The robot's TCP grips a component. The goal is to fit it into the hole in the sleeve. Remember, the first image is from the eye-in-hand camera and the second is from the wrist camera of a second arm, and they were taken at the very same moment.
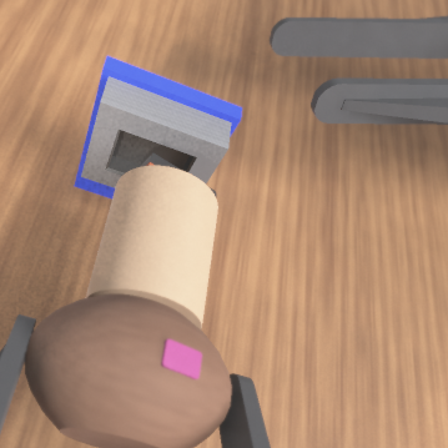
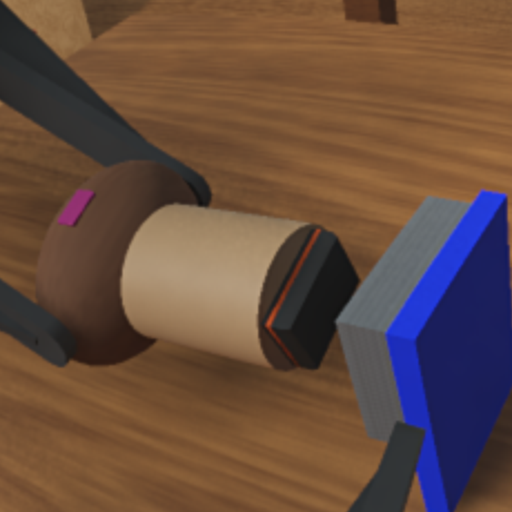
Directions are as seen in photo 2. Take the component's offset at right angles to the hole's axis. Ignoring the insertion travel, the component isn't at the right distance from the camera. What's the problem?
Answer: It's too close to the camera.
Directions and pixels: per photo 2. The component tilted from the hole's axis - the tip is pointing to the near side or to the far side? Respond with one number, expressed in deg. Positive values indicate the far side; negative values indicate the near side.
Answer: -1
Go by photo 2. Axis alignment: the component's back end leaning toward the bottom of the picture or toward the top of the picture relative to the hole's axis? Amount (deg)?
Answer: down, 1 deg
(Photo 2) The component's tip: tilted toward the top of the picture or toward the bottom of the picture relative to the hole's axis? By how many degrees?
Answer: up, 1 deg
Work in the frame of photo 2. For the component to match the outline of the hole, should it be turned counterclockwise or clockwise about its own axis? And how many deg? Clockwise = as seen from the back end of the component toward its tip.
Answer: counterclockwise, 16 deg
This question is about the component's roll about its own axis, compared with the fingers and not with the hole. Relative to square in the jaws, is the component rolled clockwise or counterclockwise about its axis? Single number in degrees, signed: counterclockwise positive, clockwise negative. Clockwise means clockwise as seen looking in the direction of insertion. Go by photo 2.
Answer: -16
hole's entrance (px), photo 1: (149, 163)
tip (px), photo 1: (169, 185)
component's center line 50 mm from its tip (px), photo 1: (135, 353)
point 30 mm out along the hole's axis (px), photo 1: (131, 246)
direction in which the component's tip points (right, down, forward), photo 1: [0.18, -0.87, 0.45]
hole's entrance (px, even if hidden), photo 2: (396, 315)
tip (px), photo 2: (327, 303)
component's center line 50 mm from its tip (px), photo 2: (138, 265)
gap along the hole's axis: 10.7 mm
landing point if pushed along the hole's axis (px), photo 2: (377, 314)
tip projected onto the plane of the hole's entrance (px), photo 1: (175, 157)
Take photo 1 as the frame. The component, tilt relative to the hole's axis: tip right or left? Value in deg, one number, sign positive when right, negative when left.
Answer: +1
